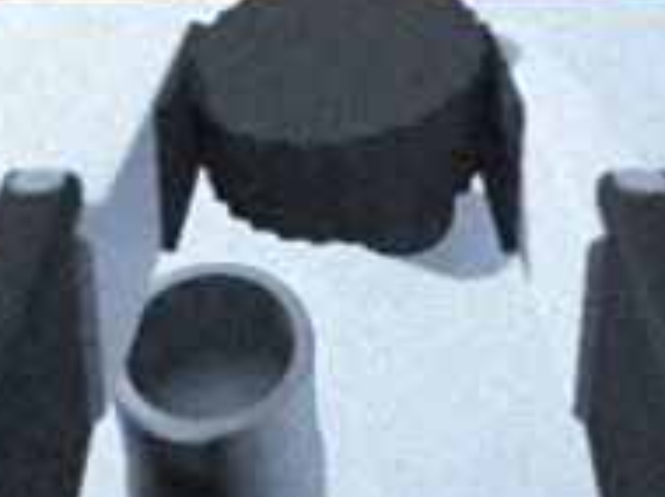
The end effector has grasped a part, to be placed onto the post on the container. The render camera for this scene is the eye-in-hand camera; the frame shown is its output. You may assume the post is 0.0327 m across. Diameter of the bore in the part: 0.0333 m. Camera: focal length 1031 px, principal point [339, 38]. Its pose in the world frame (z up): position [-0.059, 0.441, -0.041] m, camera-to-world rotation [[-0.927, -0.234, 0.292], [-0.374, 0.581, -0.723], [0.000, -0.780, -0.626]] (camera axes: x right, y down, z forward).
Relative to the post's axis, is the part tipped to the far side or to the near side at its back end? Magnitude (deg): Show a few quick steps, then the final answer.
If it were straight, the part would be seen about 45° from end-on
It's seen about 51° from end-on
Its back end leans 51 - 45 = 6° to the far side, so its bottom points to the near side
Answer: 6° to the far side
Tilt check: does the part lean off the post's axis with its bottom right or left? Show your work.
Bottom at [346, 143]
10 mm back along its center line: [337, 81]
If it were straight, that would be at [346, 85]
The difference has a component of 8.6 px left
At about 8.03 px/mm, that's 8.6 / 8.03 = 1.1 mm
Its back end leans asin(1.1 / 10) = 6° that way, so its bottom points right
Answer: right
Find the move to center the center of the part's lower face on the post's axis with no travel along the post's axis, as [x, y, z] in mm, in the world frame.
[19.5, 8.1, 0.0]
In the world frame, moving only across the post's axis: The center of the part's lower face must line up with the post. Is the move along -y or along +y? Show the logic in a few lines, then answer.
Move right ≈ -21.0 mm, along [-0.89, -0.47, 0.00]
Move to the far side ≈ 1.8 mm, along [0.47, -0.89, 0.00]
y: -21.0 × -0.47 + 1.8 × -0.89 = 8.3 mm
Answer: +y
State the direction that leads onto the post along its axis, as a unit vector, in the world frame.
[0.00, 0.00, -1.00]
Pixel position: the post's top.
[209, 342]
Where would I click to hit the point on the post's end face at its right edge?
[310, 333]
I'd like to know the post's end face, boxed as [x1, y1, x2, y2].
[108, 262, 310, 435]
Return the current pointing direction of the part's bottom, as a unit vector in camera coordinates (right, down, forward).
[0.12, 0.83, 0.55]
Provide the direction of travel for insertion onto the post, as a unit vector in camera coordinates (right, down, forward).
[0.00, 0.78, 0.63]
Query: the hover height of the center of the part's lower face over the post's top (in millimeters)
43.1
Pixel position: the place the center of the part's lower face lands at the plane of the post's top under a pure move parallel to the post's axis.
[345, 340]
